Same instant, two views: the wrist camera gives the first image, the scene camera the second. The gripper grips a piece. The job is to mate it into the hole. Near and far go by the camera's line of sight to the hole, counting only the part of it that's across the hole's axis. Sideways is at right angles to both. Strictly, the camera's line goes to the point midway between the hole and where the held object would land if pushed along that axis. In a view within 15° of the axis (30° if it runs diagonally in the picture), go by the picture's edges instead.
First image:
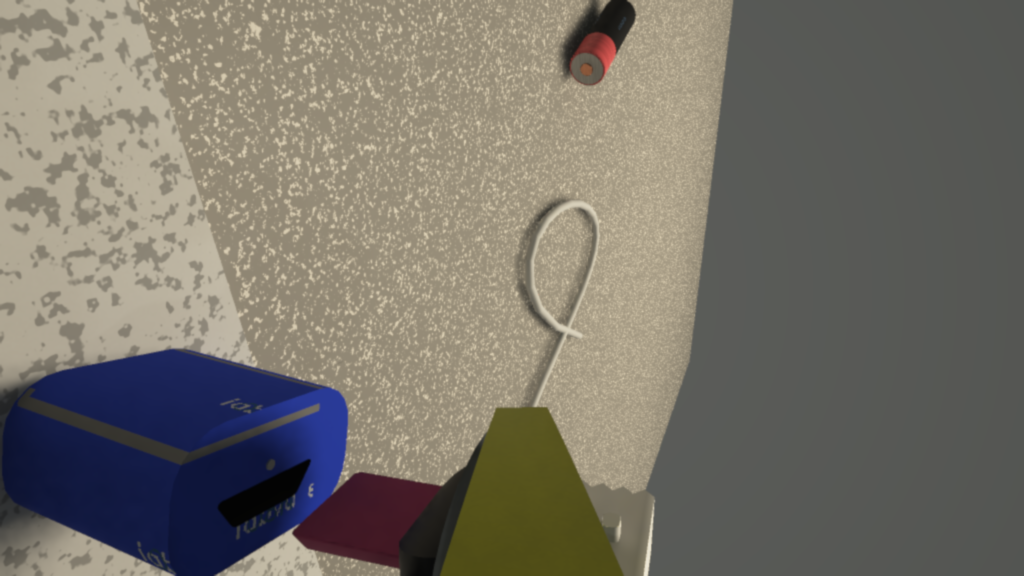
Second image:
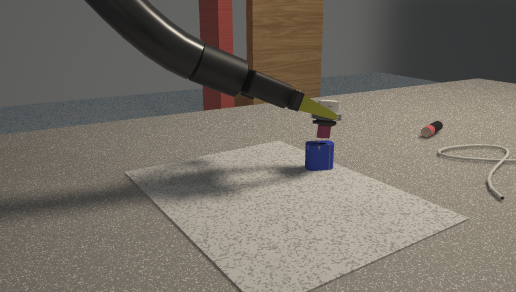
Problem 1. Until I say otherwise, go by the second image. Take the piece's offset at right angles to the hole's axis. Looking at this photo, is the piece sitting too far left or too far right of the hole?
It's sitting too far right.
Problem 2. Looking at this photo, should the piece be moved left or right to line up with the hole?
It should be moved left.
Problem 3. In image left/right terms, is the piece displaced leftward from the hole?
No
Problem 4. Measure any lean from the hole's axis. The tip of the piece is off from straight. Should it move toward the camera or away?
away
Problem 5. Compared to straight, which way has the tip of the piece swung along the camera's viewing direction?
Toward the camera
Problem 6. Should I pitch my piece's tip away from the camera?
Yes.
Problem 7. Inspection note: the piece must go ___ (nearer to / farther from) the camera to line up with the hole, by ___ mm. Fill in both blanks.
Farther from, 1 mm
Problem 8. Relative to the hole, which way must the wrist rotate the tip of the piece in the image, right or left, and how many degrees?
Right, 5 degrees
